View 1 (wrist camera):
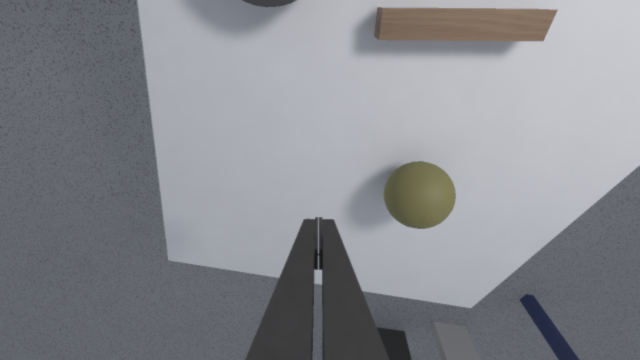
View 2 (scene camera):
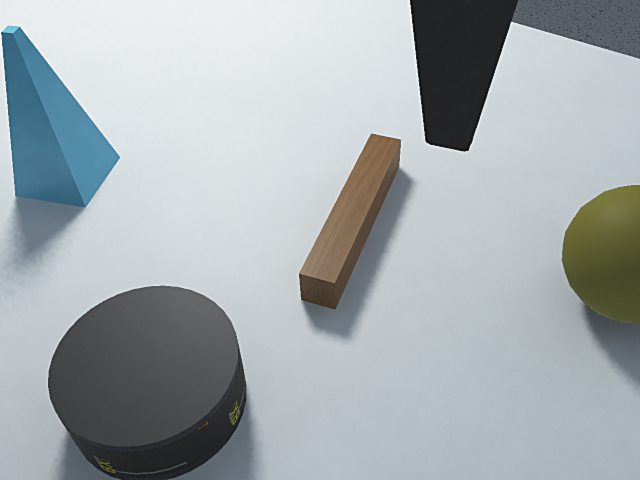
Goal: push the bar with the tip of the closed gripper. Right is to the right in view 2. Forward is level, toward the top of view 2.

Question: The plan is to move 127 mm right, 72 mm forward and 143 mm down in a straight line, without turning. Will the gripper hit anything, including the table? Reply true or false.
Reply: true
